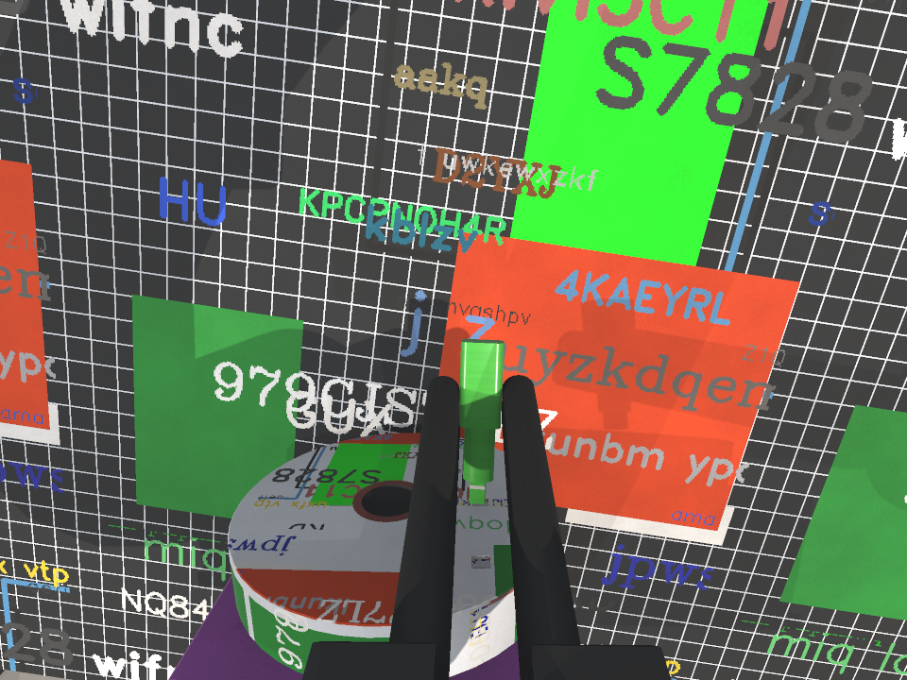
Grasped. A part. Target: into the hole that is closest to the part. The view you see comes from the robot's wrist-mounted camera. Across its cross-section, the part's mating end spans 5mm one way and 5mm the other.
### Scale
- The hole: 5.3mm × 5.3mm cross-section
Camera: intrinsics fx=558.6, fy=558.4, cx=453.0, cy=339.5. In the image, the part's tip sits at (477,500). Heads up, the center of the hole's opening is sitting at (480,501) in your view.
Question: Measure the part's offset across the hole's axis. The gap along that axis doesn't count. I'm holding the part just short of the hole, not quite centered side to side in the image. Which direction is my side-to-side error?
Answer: Leftward.
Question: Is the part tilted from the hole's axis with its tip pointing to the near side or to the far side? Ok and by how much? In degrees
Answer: Near side, 10°
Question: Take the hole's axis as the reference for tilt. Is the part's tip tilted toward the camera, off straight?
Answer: Yes.
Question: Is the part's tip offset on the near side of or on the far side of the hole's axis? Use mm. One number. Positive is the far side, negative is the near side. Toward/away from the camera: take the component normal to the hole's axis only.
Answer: -3.2
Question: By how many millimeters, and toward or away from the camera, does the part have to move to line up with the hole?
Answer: 3.2 mm away from the camera.
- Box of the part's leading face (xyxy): [469, 497, 485, 504]
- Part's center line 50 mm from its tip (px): (482,347)
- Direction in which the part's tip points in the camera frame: [-0.03, 0.99, 0.12]
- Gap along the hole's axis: 2.3 mm
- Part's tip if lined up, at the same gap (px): (480,495)
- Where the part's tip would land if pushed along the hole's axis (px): (477,507)
